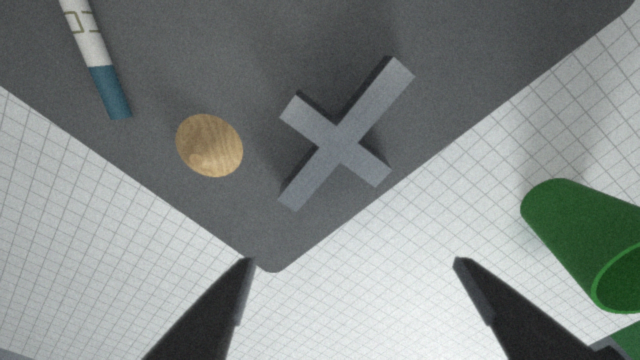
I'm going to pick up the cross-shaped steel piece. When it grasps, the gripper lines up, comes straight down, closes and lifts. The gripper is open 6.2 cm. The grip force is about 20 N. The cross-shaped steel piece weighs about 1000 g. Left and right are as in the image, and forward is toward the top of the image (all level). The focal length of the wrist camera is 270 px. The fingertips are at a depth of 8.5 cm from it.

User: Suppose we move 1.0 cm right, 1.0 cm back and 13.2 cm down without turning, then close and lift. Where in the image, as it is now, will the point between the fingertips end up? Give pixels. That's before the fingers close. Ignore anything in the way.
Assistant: (347, 147)

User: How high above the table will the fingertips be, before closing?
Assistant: 3.5 cm

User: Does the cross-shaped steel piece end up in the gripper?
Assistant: No.

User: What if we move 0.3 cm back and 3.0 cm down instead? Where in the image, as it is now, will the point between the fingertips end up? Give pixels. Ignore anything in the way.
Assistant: (346, 214)
